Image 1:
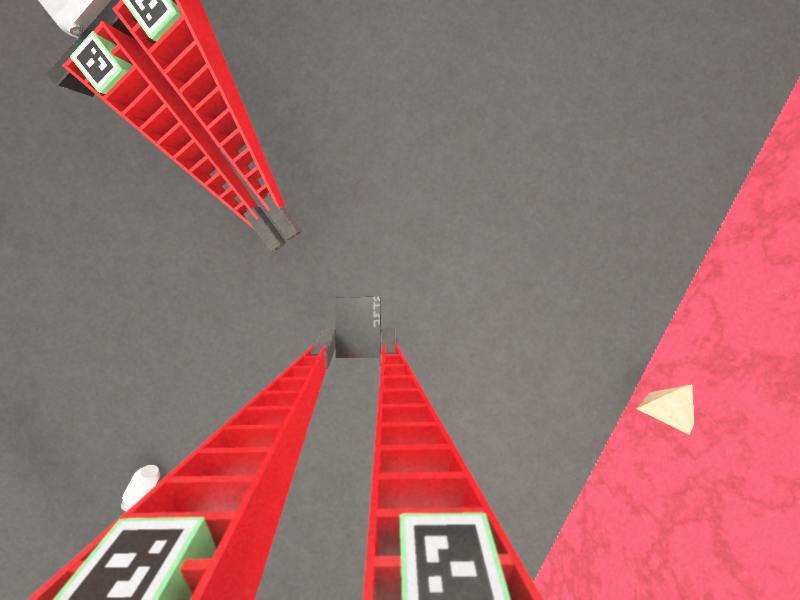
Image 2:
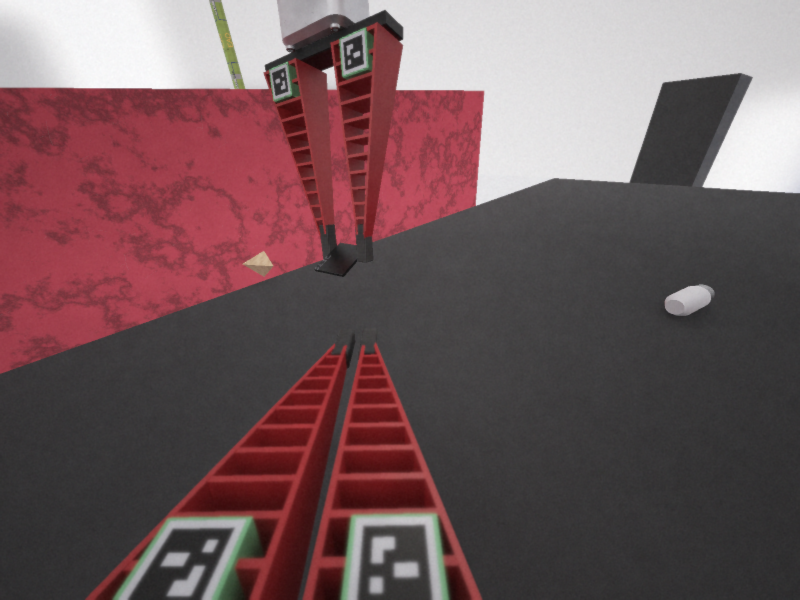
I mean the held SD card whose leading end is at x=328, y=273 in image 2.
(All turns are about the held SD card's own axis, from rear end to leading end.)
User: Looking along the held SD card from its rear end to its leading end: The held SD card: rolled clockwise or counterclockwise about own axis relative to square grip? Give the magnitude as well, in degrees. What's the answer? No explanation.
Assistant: counterclockwise, 7°
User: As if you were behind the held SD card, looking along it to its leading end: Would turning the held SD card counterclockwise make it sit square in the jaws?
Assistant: no
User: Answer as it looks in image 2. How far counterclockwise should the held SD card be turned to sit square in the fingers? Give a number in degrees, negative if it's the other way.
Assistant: 7
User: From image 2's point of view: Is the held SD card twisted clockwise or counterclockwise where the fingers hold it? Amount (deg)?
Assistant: clockwise, 7°
